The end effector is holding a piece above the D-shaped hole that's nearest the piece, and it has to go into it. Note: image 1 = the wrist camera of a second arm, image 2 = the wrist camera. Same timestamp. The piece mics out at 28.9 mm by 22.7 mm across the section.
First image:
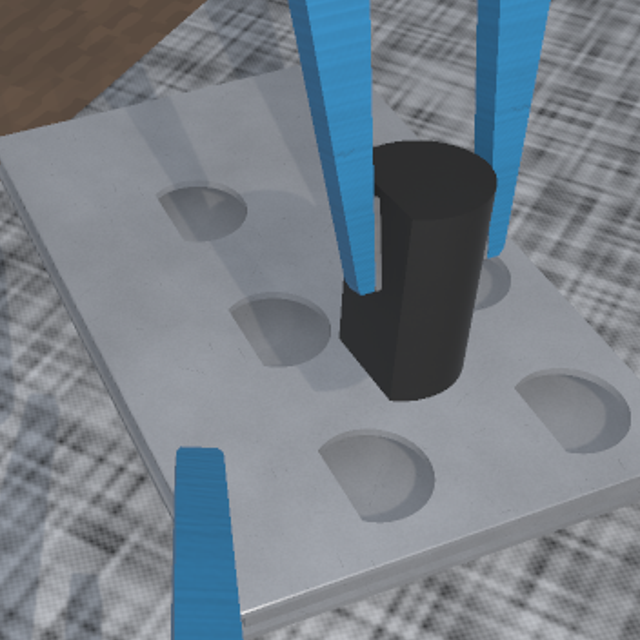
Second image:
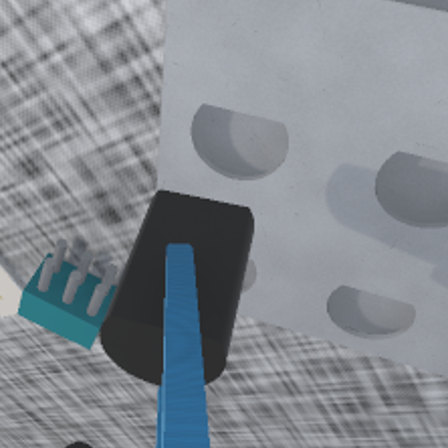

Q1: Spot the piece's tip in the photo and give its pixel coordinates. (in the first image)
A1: (396, 358)
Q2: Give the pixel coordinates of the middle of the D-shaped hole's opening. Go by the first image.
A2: (372, 474)
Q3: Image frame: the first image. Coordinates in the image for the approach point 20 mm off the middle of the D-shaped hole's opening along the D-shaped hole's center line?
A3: (384, 419)
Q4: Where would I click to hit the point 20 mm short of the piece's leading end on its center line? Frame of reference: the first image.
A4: (406, 282)
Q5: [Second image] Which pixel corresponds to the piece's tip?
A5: (200, 221)
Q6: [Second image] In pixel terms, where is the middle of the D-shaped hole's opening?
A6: (238, 139)
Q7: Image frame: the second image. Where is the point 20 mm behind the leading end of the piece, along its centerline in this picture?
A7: (184, 275)
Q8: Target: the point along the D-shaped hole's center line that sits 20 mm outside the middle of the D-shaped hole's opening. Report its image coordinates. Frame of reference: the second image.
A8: (221, 177)
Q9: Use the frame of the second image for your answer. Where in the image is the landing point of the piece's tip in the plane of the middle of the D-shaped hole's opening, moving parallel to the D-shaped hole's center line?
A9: (238, 139)
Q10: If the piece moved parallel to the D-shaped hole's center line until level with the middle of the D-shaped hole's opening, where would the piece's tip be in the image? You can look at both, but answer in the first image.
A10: (373, 474)
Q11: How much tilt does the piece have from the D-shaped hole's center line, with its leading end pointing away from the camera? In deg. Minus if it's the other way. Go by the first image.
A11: -4
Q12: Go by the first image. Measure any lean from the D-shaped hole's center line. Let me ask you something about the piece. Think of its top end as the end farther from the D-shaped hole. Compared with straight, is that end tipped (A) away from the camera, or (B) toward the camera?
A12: A
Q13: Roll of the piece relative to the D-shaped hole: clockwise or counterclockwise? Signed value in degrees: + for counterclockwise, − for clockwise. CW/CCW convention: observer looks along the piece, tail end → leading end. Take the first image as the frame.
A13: 0
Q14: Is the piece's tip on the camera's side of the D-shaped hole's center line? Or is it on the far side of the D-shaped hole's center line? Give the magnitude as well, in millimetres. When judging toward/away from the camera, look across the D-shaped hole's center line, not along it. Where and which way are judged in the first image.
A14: 0 mm
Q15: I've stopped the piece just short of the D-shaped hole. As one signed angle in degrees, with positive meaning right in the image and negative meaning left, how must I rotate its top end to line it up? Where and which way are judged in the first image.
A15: 3°
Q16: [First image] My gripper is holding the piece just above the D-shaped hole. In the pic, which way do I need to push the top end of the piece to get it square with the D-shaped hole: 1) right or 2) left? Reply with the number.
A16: 1
